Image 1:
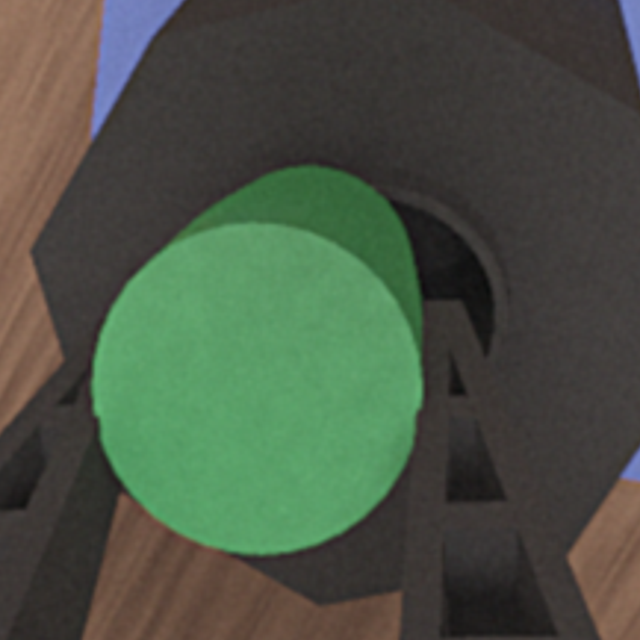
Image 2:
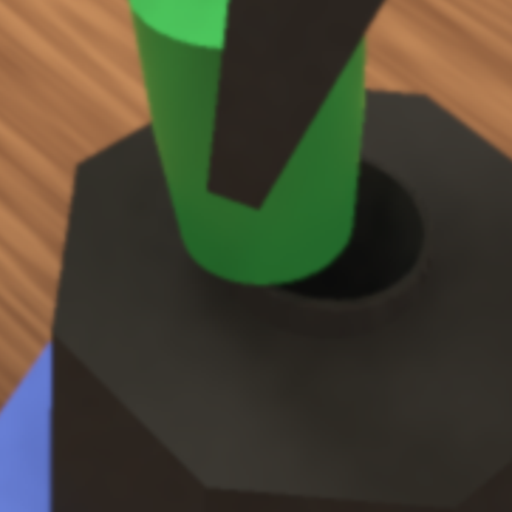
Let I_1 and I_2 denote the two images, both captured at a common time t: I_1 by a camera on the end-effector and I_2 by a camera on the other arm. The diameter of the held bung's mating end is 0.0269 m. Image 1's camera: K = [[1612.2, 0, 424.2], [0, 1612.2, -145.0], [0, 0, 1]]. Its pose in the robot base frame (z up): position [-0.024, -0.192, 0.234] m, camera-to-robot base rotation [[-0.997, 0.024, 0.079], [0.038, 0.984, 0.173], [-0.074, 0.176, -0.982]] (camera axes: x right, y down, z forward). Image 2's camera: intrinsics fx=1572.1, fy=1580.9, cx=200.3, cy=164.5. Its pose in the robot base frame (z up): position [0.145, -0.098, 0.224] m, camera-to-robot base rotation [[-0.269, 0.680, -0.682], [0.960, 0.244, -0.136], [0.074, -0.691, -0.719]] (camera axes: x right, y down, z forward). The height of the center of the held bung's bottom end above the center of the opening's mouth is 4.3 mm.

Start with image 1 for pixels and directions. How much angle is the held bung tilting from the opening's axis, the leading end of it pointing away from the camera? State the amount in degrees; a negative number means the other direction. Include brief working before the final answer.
If it were straight, the held bung would be seen about 26° from end-on
It's seen about 16° from end-on
Its rear end leans 26 - 16 = 10° towards the camera, so its leading end points away from the camera
Final answer: +10
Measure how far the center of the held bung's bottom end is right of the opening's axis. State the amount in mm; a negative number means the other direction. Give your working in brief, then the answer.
Leading end at [309, 269], opening at [374, 312]
Gap along the axis ≈ 4.3 mm
Pushed straight in, it lands at [314, 253]
Its miss has a component of 73.7 px left
Scale that way ≈ 8.78 px/mm
Offset = 73.7 / 8.78 = 8.4 mm
Final answer: -8.4
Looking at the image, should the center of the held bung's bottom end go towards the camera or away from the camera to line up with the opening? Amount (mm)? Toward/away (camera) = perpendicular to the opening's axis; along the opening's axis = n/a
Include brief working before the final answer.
Image 1: leading end at [309, 269], opening at [374, 312]
Image 2: leading end at [266, 222], opening at [324, 222]
Let g be the gap along the axis, d the offset away from image 1's camera, and s the offset to the right in image 1
s ≈ -8.4 mm
In image 1 it looks -2.9 mm out along the axis: 0.45 g + 0.89 d + 0.04 s = -2.9
In image 2 it looks -1.5 mm out along the axis: 0.68 g - 0.27 d + 0.68 s = -1.5
Solving: g = 4.2 mm, d = -5.0 mm
Final answer: away, 5.0 mm
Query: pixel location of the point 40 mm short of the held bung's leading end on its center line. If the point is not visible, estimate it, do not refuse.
[256, 388]
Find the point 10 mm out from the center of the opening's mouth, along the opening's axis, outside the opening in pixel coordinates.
[365, 354]
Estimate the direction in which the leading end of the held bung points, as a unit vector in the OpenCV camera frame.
[0.04, 0.00, 1.00]
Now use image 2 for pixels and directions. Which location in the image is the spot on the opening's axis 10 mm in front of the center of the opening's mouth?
[334, 172]
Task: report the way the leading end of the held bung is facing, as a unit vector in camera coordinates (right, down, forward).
[0.09, 0.75, 0.66]
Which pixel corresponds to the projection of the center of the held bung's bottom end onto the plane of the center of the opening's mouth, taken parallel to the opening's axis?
[263, 243]
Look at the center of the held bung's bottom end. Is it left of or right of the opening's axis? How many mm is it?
left, 7.8 mm
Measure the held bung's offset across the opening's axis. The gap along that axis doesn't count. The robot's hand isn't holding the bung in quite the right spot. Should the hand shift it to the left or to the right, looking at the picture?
It should shift it to the right.
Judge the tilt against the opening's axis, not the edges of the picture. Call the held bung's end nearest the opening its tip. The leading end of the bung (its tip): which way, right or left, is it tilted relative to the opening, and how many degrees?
Right, 10°
